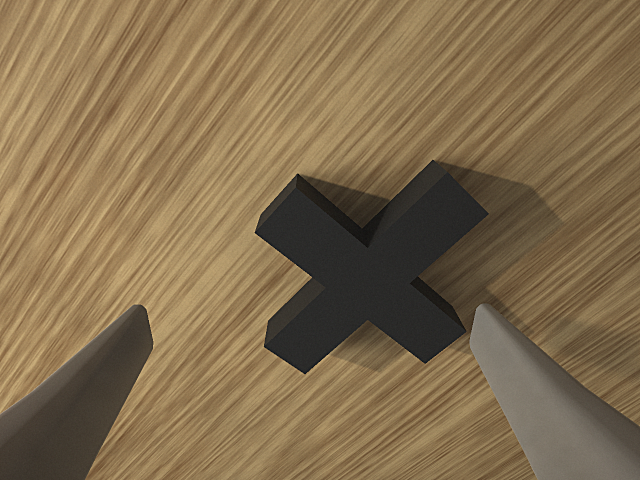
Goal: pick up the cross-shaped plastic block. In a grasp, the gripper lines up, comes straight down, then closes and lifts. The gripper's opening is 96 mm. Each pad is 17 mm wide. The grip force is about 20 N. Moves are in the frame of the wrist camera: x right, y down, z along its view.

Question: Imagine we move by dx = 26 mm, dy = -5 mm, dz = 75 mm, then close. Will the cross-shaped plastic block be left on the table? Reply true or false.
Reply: false

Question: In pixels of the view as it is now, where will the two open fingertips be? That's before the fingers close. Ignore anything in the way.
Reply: (271, 282) and (467, 282)

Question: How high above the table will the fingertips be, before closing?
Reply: 9 mm
